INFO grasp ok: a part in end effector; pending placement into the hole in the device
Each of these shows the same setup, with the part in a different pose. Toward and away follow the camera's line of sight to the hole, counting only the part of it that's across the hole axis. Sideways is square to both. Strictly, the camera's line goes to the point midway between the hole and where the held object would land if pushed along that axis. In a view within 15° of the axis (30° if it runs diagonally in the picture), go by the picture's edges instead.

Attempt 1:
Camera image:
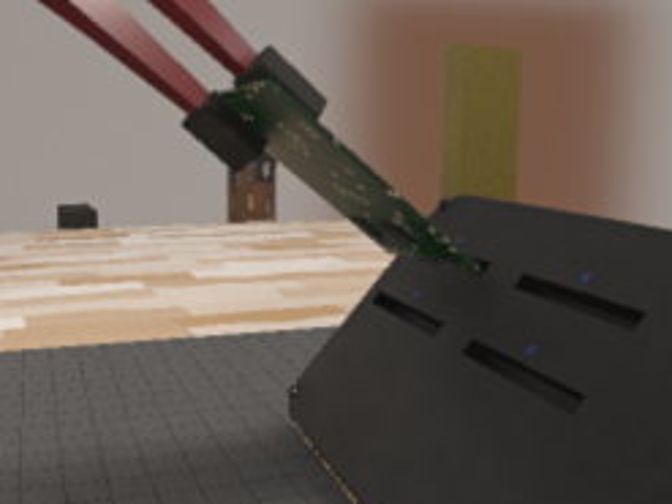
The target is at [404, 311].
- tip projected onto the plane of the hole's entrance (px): [438, 267]
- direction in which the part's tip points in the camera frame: [0.66, 0.53, 0.54]

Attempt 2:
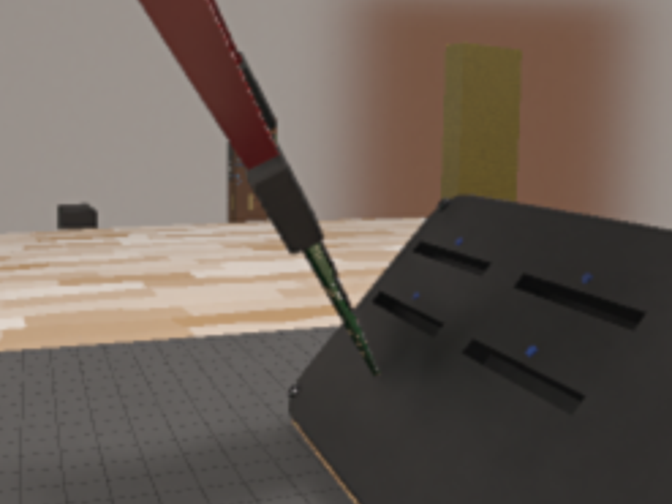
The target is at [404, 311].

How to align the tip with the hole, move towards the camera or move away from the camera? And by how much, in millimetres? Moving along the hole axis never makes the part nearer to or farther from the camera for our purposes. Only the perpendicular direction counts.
towards, 5.4 mm
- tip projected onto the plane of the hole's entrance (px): [370, 337]
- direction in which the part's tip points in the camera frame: [0.32, 0.66, 0.68]

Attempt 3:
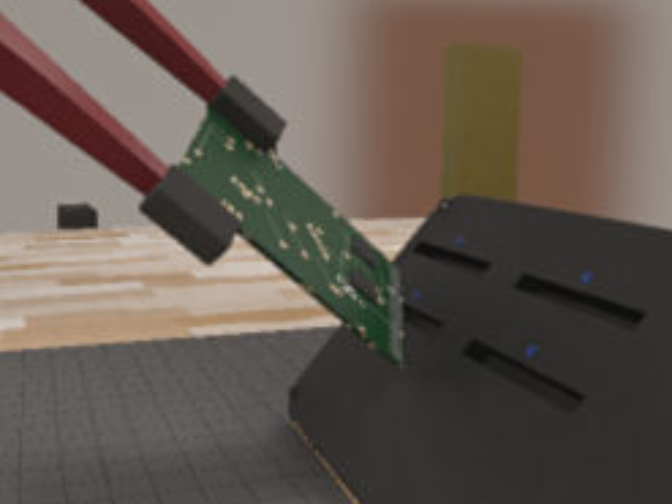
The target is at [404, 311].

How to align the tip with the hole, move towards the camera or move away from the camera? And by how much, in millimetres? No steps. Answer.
away, 3.2 mm
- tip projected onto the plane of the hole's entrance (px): [404, 320]
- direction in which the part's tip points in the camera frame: [0.67, 0.59, 0.45]

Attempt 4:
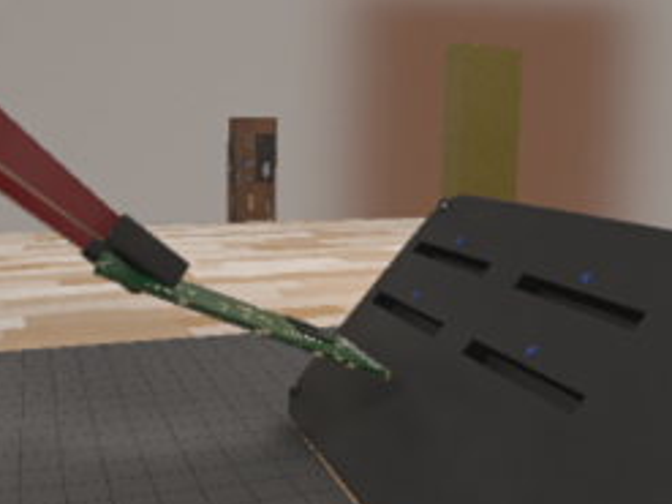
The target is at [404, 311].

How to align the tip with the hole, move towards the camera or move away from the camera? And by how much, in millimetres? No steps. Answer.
away, 7.5 mm
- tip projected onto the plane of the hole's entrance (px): [376, 366]
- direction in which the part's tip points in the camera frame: [0.87, 0.34, 0.36]

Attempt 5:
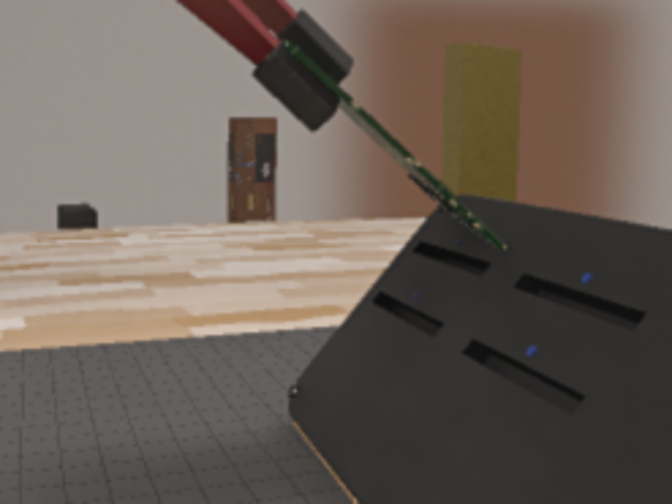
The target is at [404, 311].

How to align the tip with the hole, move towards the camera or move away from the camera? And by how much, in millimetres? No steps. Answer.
away, 0.9 mm
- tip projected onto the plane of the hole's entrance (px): [480, 232]
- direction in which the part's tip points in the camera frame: [0.70, 0.60, 0.38]

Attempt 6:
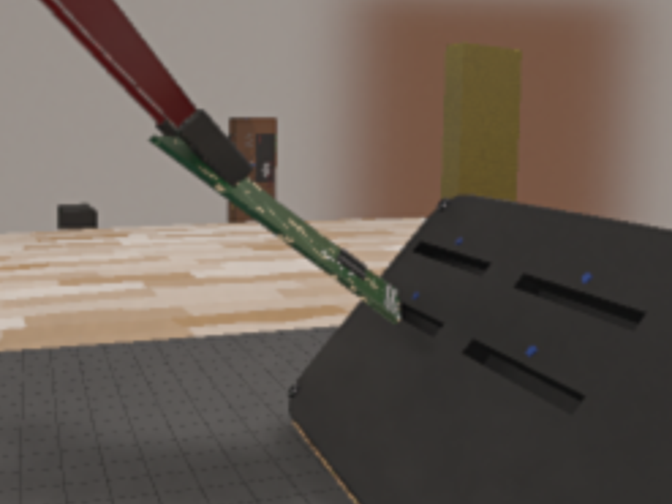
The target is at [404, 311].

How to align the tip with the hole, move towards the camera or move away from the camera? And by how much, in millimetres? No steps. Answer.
away, 8.9 mm
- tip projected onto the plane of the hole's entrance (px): [416, 323]
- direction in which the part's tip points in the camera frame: [0.80, 0.59, 0.12]

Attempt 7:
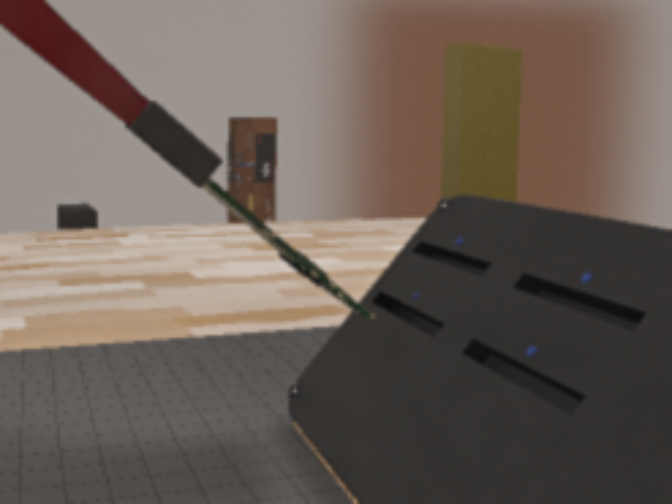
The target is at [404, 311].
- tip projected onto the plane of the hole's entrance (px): [386, 335]
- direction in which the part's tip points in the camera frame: [0.71, 0.61, 0.36]

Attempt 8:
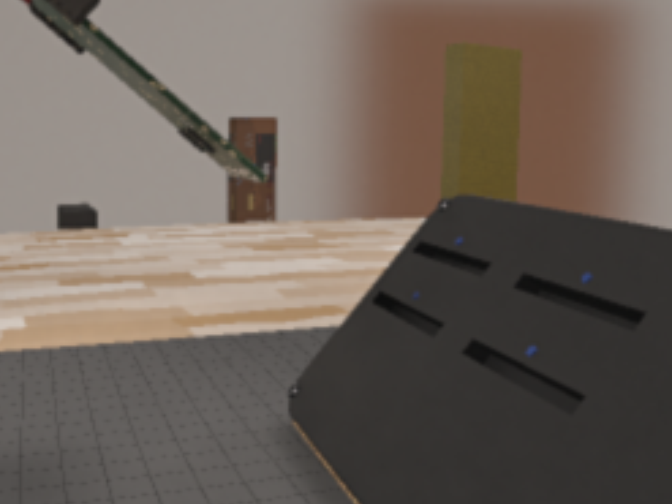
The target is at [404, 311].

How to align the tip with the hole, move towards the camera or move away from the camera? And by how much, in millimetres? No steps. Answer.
0.0 mm
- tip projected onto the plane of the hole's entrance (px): [404, 311]
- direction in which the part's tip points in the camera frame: [0.69, 0.60, 0.42]
